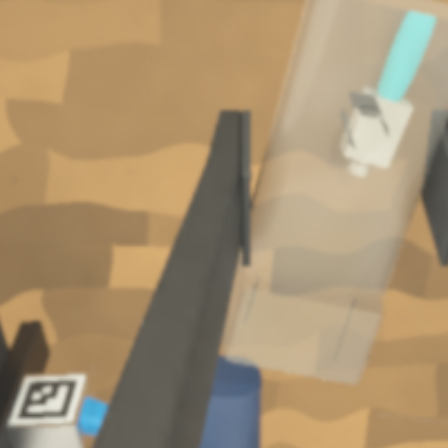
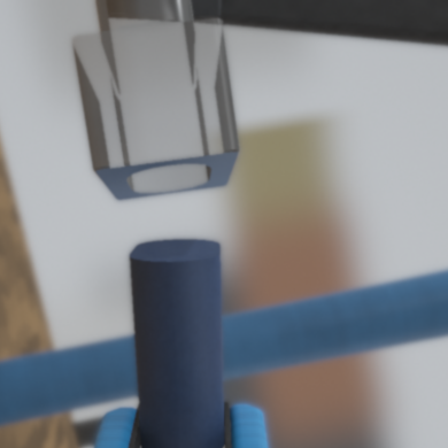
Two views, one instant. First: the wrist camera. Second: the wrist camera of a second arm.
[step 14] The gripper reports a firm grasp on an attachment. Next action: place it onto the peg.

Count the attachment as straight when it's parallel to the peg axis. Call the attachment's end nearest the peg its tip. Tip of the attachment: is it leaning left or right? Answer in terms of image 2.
Right.

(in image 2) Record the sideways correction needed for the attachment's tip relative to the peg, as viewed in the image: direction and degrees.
Left, 6°

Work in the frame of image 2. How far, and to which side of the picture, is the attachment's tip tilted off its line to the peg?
6° to the right

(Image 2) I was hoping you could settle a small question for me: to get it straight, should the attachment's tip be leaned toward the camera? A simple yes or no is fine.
No

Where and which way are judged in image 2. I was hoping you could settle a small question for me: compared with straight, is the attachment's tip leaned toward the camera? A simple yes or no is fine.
Yes

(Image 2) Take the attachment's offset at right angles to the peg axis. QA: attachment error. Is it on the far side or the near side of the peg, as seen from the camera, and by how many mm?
Far side, 15 mm
